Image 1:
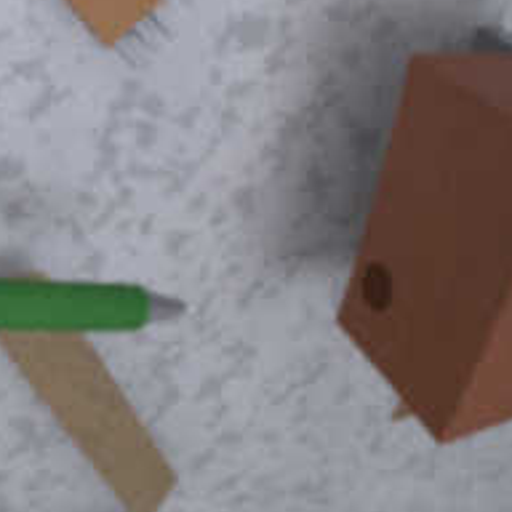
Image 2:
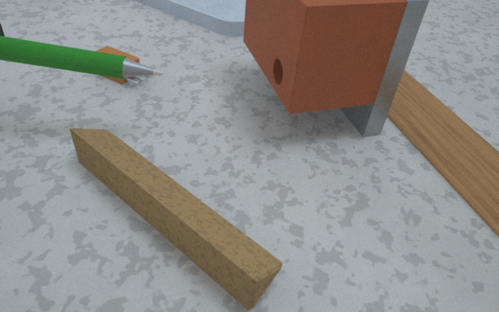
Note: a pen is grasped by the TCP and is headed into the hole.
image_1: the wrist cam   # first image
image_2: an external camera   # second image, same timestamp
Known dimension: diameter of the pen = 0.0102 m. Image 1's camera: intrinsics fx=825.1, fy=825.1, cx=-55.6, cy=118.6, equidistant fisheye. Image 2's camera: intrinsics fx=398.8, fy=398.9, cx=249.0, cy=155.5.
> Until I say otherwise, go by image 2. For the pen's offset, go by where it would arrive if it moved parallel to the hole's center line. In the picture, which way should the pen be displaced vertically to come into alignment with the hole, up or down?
Down
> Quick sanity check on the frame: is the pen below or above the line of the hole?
Above
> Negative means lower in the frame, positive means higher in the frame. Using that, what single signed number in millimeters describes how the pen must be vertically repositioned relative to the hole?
-3.9 mm
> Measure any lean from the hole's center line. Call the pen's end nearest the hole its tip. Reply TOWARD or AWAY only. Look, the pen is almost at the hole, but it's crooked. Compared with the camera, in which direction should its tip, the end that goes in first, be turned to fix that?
AWAY
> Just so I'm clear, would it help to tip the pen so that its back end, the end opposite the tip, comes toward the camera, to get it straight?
Yes
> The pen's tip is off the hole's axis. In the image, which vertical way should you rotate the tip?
Up
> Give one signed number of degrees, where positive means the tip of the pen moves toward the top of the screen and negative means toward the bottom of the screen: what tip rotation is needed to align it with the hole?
14
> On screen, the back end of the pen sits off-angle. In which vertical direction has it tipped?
Up
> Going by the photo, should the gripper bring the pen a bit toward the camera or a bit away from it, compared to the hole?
A bit toward the camera, 3.0 mm.
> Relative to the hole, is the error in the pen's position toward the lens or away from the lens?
Away from the lens
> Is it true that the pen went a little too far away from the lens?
Yes
